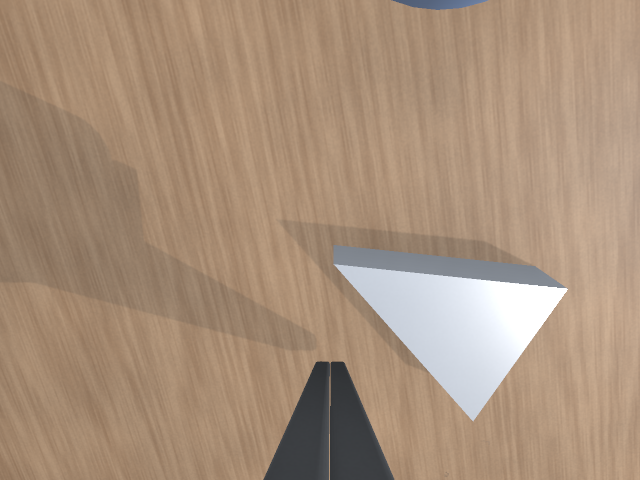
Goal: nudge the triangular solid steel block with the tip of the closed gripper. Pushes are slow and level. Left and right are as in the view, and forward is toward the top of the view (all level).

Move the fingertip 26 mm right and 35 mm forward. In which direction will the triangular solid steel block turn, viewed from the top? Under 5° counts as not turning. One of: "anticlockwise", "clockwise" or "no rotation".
clockwise
